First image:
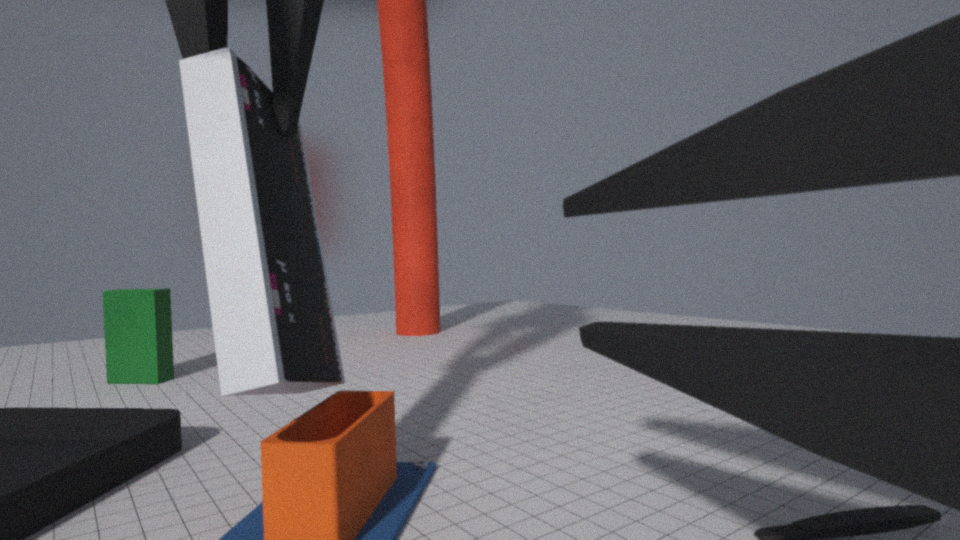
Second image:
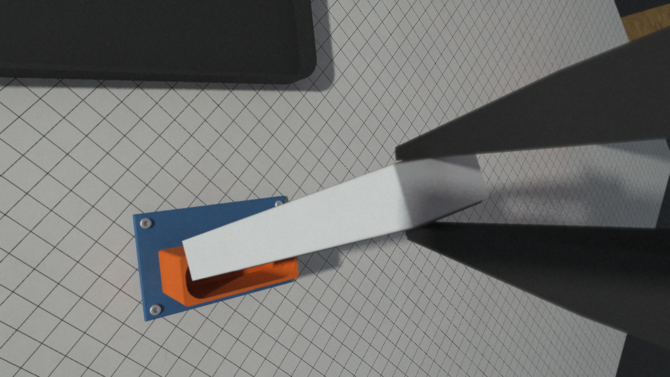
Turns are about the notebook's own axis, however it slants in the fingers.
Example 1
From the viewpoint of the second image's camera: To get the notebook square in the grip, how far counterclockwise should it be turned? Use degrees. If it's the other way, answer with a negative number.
3
